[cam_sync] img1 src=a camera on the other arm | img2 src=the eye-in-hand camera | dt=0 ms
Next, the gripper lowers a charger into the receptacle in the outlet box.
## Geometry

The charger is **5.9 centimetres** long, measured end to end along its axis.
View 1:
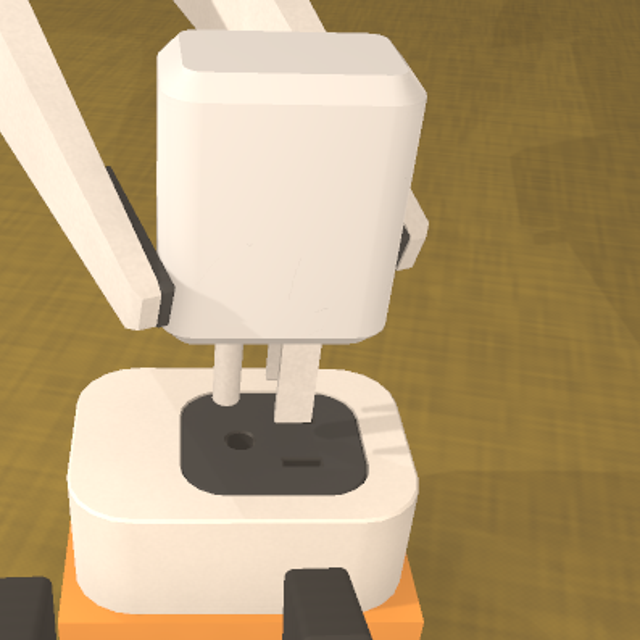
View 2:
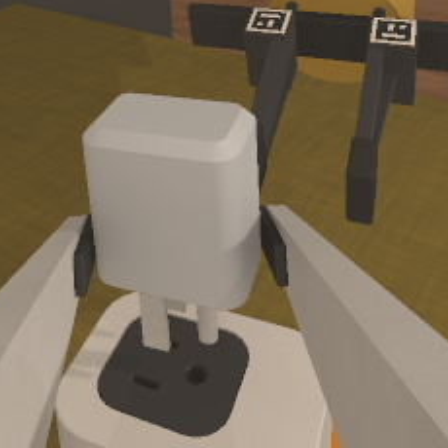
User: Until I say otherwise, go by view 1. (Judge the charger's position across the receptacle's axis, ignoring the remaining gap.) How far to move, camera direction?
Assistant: 2.0 mm away from the camera.
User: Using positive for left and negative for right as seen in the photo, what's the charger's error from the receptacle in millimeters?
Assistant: +2.9 mm
